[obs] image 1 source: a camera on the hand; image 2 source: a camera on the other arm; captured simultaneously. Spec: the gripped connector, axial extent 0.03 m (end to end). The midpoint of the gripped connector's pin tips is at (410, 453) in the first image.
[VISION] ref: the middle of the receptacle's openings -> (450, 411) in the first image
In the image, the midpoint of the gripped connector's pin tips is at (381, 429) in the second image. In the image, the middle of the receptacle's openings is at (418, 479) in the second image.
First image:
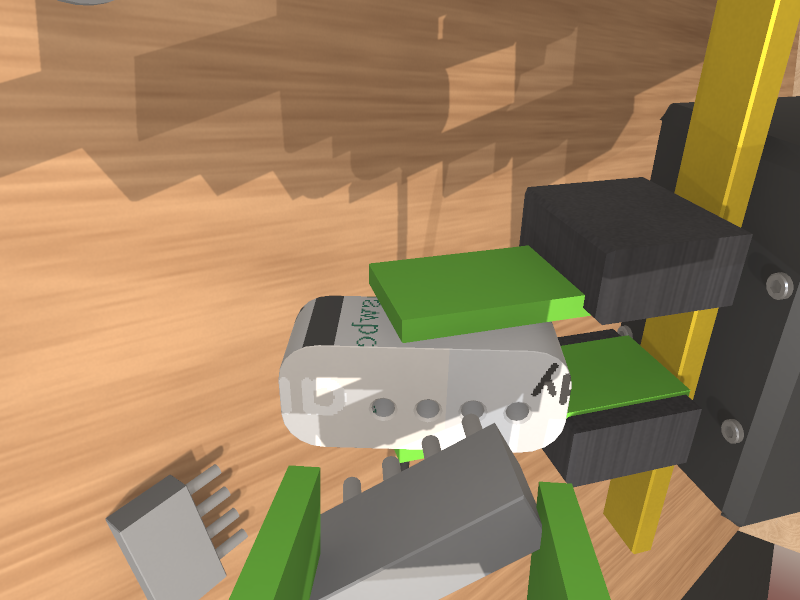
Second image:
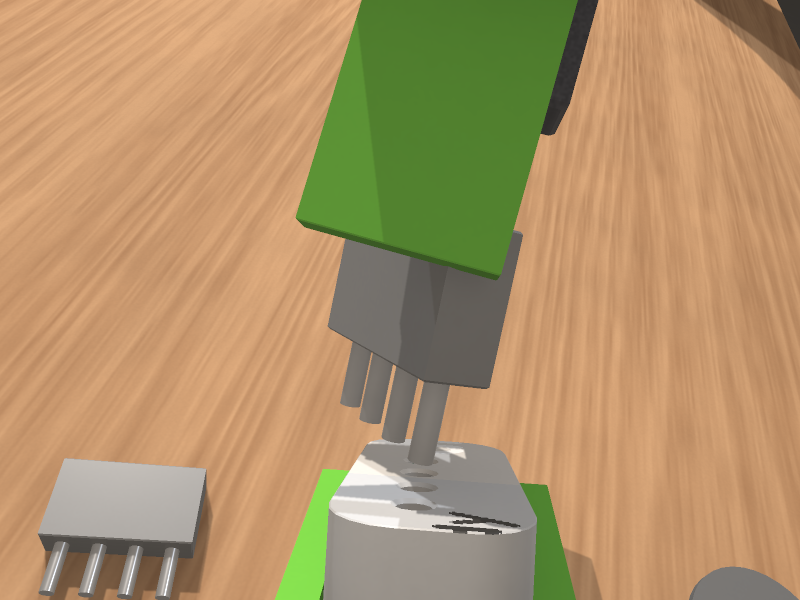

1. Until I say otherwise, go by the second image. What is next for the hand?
Tilt the gripped connector's rear end 9° left and 6° away from the camera, pivoting on its leading end. Twist it 30° clockwise, as seen from its rear end. Move the gripped connector 5.3 mm right and 7.2 mm towards the camera. Then slide it straight in.
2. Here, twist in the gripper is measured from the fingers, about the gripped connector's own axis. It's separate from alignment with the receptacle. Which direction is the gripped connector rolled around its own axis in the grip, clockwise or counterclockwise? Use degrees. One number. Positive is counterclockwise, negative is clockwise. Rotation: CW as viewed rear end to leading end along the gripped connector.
31
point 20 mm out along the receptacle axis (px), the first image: (455, 493)
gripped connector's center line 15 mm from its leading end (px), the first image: (418, 506)
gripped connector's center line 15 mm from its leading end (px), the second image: (403, 324)
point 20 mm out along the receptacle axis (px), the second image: (426, 322)
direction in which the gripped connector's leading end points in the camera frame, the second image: [-0.21, 0.98, 0.06]
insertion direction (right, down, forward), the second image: [-0.06, 1.00, -0.04]
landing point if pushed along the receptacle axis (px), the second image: (378, 465)
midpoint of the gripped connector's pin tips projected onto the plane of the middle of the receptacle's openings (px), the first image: (410, 435)
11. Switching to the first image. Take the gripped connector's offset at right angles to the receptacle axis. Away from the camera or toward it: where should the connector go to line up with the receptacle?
Toward it
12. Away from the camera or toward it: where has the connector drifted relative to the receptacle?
Away from it
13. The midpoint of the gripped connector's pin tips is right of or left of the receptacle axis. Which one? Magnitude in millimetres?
7.2 mm left
